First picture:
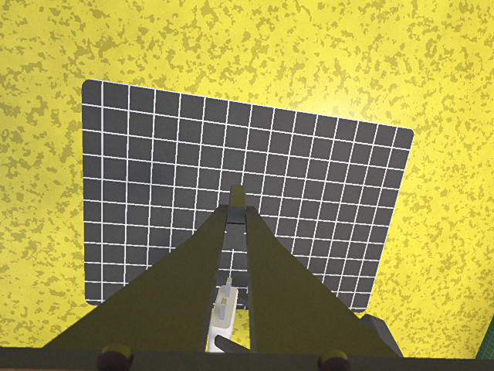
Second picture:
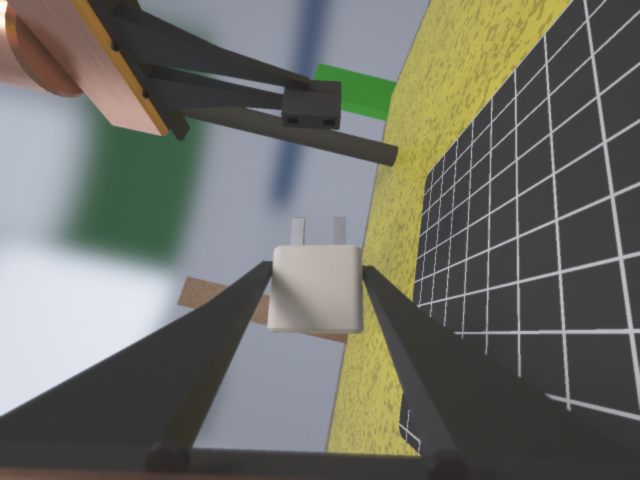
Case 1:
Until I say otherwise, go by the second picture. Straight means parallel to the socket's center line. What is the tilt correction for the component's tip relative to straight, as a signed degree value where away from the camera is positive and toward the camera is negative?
+2.5°
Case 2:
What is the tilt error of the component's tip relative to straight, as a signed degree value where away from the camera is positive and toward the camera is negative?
-2.5°
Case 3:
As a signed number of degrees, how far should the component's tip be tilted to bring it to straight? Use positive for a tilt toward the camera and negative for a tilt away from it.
-2.5°
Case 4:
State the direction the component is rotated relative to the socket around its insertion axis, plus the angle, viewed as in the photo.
counterclockwise, 7.2°
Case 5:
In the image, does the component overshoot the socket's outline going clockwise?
No.
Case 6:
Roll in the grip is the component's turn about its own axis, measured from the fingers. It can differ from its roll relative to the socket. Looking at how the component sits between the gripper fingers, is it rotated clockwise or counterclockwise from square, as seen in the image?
Counterclockwise
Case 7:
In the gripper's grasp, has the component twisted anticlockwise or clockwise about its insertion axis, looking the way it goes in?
Anticlockwise
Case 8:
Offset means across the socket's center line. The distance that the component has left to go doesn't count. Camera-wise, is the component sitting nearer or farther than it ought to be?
farther
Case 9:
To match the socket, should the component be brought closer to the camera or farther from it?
Closer
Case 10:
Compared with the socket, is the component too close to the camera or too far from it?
Too far
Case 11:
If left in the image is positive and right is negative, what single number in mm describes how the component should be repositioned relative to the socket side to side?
+8 mm
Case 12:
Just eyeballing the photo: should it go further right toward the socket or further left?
It should go further left.
